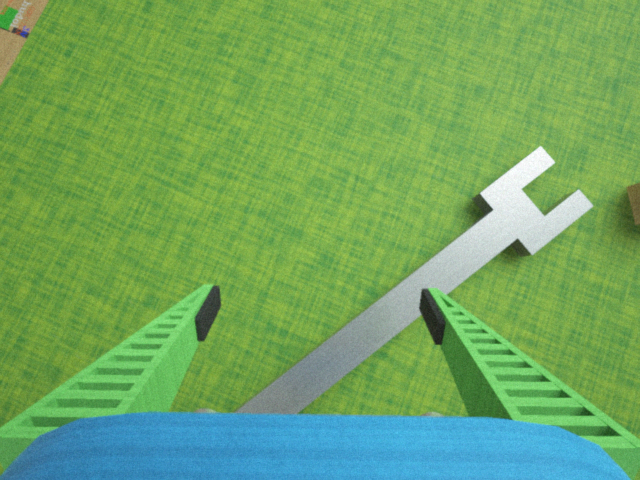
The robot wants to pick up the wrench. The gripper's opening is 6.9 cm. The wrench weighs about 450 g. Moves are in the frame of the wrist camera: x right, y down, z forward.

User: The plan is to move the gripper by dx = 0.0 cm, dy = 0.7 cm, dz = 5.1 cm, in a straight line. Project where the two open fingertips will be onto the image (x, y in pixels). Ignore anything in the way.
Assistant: (249, 294) and (391, 296)

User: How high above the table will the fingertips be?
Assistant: 2.4 cm

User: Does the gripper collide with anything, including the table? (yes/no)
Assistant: no
